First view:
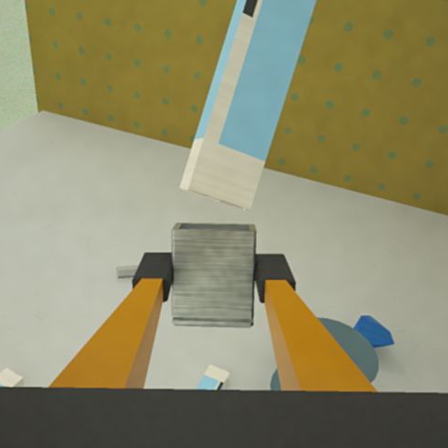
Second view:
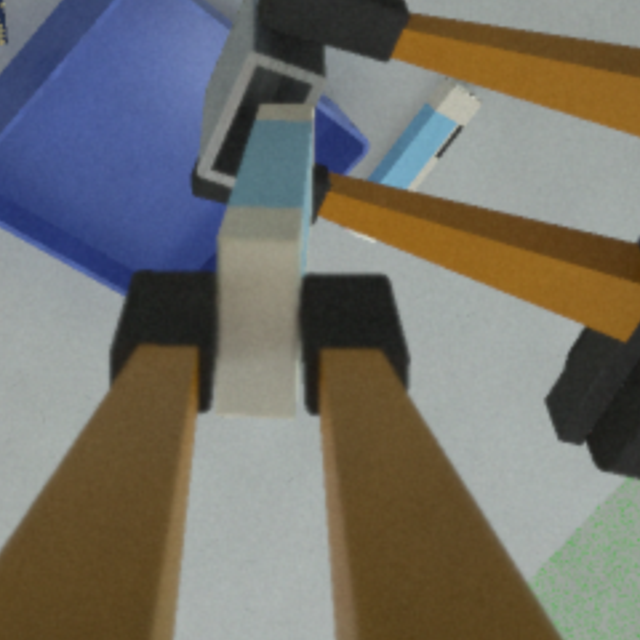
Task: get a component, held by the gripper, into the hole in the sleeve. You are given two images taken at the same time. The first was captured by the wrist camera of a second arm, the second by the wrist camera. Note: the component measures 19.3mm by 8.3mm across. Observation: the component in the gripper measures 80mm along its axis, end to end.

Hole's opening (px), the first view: x=214, y=226
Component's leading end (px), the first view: x=214, y=199
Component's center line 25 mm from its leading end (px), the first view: x=240, y=114
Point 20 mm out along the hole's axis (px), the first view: x=215, y=158
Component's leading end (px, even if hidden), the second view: x=286, y=164
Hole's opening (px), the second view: x=260, y=128
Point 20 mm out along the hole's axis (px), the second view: x=259, y=194
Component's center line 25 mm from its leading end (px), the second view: x=279, y=202
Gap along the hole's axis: 8.5 mm
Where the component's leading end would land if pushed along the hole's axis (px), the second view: x=286, y=137
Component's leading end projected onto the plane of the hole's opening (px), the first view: x=213, y=229

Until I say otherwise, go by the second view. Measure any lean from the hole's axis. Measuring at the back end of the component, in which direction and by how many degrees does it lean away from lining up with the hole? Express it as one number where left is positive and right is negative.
+2.6°

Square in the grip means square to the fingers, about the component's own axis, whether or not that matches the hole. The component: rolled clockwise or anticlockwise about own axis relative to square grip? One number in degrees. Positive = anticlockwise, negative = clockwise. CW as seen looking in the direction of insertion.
0.0

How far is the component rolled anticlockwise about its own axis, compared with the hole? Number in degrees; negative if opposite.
+21.6

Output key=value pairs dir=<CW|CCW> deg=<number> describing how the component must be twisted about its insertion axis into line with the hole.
dir=CW deg=21.6

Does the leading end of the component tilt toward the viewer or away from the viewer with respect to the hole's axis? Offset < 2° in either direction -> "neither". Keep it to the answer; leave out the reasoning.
Away

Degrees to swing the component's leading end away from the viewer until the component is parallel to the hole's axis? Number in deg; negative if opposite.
-18.6

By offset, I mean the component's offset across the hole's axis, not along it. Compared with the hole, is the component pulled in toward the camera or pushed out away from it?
Pushed out
